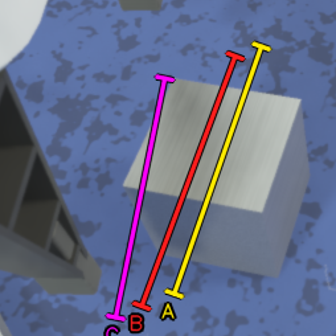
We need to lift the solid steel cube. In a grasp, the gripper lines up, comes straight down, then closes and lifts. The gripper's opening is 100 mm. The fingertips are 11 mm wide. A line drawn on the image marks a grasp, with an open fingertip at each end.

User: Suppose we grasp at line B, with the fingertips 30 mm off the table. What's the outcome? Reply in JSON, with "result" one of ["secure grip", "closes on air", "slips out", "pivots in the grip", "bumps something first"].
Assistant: {"result": "secure grip"}
